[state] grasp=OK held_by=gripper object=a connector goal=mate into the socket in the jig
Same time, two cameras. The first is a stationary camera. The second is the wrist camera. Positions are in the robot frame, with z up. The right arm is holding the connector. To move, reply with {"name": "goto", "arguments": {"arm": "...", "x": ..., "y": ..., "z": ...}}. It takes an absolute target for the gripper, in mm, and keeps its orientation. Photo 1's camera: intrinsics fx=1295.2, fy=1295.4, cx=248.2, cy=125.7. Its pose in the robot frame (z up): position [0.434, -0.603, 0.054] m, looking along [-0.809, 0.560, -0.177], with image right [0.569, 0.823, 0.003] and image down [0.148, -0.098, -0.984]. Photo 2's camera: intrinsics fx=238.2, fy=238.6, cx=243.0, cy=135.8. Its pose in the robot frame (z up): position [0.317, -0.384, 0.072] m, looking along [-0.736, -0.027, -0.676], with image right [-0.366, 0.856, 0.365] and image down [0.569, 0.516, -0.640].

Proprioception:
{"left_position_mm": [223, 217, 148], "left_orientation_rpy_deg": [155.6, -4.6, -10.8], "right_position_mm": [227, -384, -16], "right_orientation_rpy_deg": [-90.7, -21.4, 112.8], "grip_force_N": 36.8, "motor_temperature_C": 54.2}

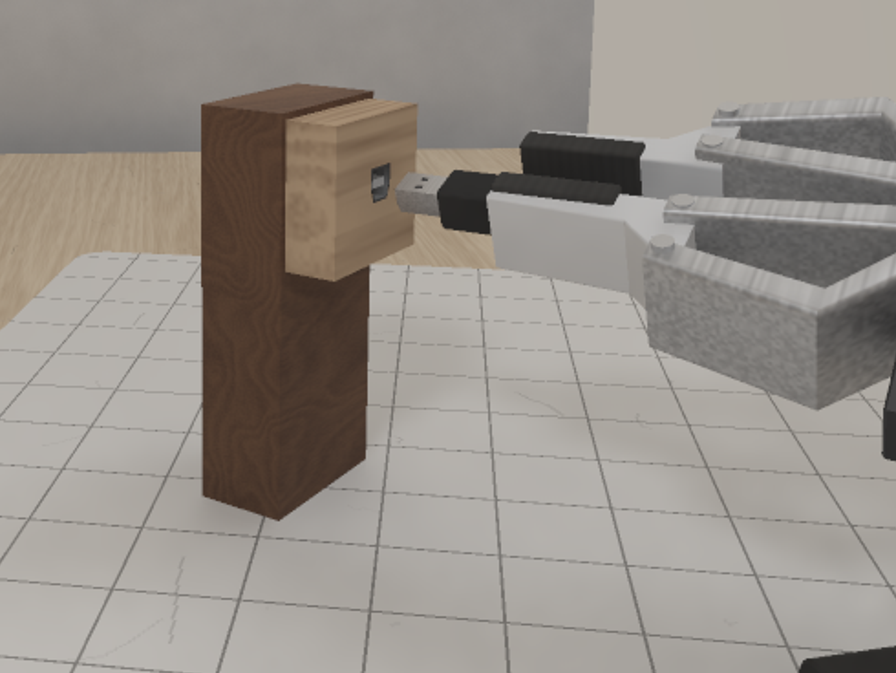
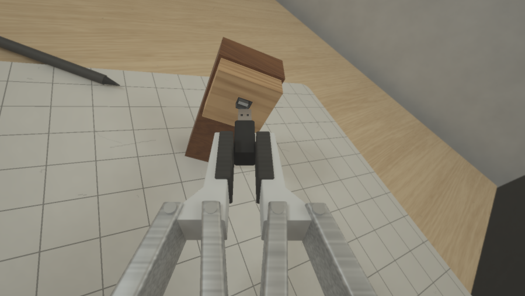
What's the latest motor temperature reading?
54.2 C

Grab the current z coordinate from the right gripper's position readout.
-16 mm

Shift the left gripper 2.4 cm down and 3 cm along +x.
{"name": "goto", "arguments": {"arm": "left", "x": 253, "y": 217, "z": 124}}

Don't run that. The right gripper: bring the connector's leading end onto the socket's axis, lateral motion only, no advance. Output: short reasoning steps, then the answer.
Now at [227, -384, -16]
Move by [1, -2, 2]
x: 227 + 1 = 228
y: -384 - 2 = -386
z: -16 + 2 = -14
Final answer: {"name": "goto", "arguments": {"arm": "right", "x": 228, "y": -386, "z": -14}}
